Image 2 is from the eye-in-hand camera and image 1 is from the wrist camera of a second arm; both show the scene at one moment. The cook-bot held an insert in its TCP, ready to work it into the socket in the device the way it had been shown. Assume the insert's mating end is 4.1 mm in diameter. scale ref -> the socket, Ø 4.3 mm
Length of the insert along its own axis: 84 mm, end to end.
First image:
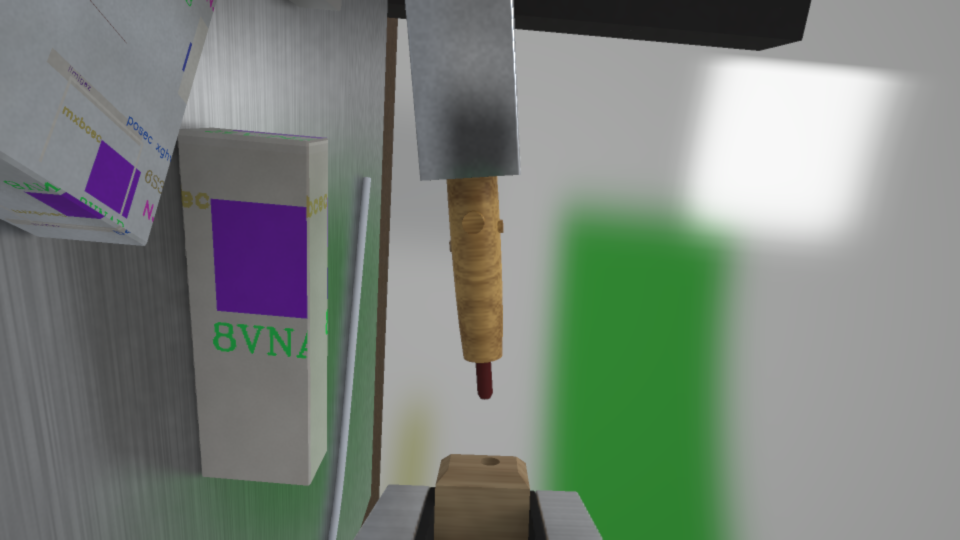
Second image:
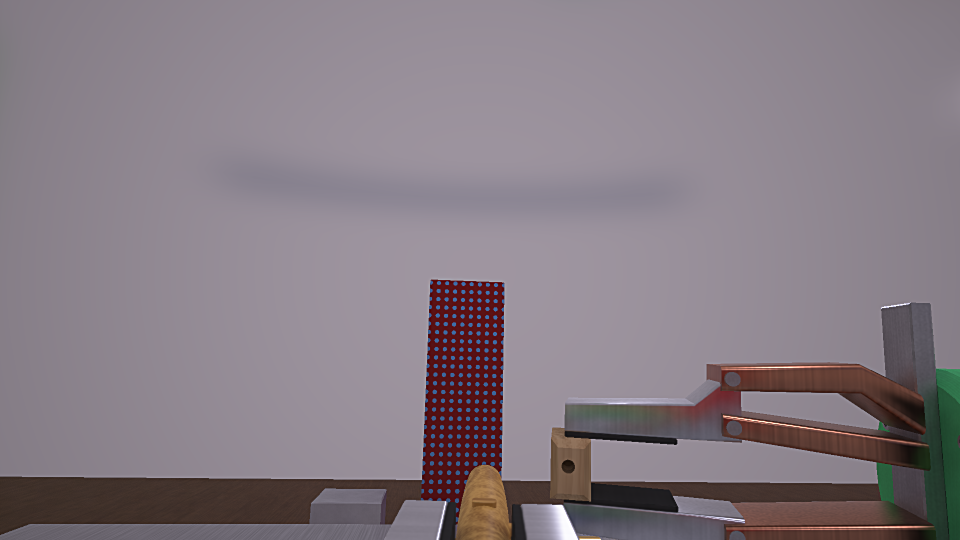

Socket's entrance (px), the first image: (489, 461)
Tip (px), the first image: (485, 397)
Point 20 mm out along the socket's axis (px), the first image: (492, 368)
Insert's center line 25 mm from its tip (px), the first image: (479, 304)
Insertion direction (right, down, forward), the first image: [-0.03, 1.00, 0.04]
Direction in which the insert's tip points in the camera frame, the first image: [0.06, 0.98, 0.18]
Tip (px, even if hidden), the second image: (485, 469)
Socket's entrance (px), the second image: (568, 466)
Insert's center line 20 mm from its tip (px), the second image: (484, 492)
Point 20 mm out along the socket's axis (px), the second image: (569, 481)
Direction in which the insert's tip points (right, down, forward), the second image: [0.02, 0.05, 1.00]
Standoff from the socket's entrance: 6 mm
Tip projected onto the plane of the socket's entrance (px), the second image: (487, 465)
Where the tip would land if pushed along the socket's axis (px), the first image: (484, 421)
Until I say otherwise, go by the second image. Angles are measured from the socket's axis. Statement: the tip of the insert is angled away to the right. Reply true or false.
false
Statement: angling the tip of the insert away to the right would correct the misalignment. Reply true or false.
true
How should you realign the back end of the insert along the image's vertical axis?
Tilt it up
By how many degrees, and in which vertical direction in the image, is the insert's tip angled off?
5° up
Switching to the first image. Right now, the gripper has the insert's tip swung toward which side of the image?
Right
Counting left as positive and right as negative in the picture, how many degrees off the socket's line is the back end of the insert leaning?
5°
